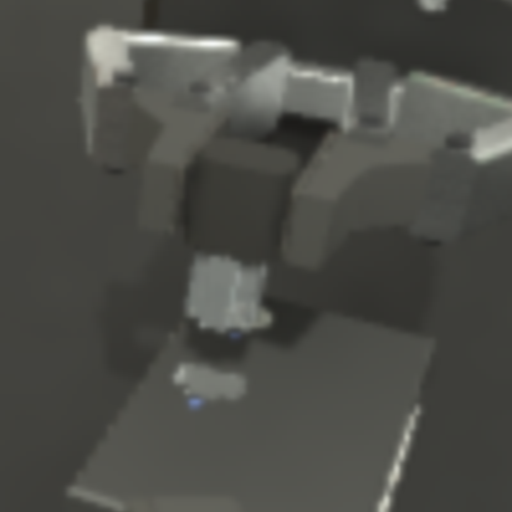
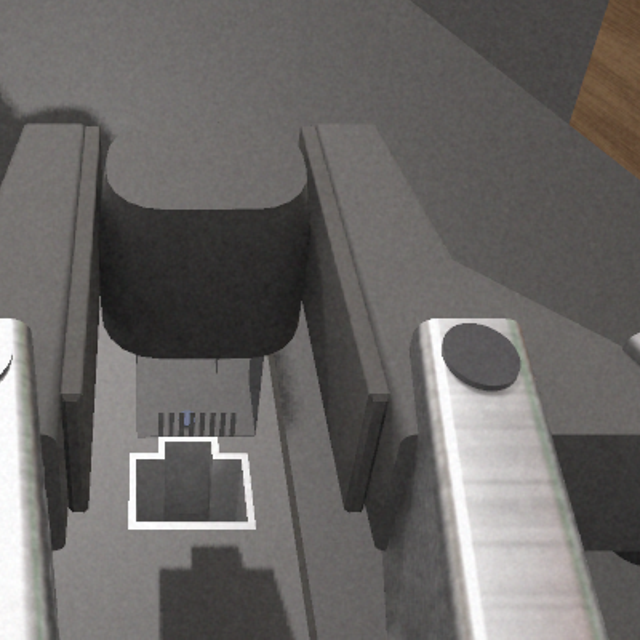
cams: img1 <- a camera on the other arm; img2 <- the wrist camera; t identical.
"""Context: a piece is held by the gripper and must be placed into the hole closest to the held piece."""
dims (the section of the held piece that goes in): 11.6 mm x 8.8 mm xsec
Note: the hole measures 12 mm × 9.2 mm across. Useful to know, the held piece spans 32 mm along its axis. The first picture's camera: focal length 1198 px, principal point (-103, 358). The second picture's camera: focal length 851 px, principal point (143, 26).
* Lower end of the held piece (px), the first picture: (221, 315)
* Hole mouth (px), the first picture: (209, 380)
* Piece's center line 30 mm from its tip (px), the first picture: (248, 167)
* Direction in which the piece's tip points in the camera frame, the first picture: [0.00, 0.82, 0.57]
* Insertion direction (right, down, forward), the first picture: [0.00, 0.82, 0.57]
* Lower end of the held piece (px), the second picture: (194, 408)
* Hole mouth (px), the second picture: (190, 490)
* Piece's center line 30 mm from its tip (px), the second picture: (204, 184)
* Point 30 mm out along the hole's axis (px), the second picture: (199, 303)
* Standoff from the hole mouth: 14.7 mm
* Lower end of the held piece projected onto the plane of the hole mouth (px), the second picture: (190, 491)
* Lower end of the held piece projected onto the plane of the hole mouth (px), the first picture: (209, 379)

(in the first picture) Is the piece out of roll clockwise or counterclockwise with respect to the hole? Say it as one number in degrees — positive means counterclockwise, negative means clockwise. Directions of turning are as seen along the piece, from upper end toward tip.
0

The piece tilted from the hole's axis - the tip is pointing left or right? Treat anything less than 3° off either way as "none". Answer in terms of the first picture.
none

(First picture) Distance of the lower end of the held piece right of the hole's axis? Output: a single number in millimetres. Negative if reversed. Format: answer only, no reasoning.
0.0
